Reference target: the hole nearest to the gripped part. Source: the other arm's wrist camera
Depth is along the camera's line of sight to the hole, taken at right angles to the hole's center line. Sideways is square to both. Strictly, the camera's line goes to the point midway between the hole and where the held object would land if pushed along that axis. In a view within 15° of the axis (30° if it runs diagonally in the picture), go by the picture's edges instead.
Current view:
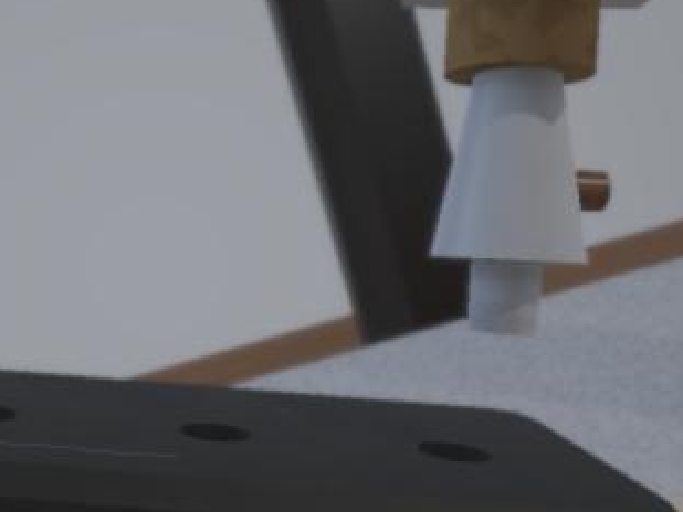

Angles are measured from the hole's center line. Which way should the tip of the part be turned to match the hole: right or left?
Left
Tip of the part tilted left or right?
Right
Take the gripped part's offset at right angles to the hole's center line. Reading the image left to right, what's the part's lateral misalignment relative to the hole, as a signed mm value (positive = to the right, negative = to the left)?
+2.9 mm
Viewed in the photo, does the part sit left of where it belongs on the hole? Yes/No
No
